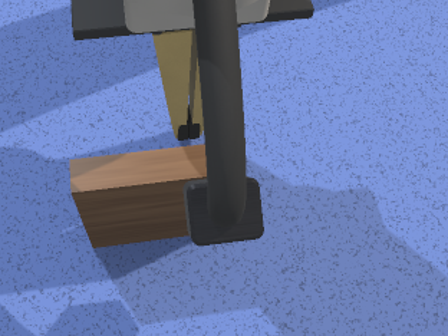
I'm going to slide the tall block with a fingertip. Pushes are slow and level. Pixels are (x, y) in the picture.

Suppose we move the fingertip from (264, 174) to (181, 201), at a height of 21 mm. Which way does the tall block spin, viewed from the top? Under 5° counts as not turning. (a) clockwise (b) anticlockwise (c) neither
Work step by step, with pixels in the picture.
In the picture, it goes mostly left.
The center of mass is at (148, 200). Projected to the push's height, it's at (149, 211).
The push's line passes through the center of mass.
Pushing left, through the center of mass, slides it with almost no turn.
Answer: c
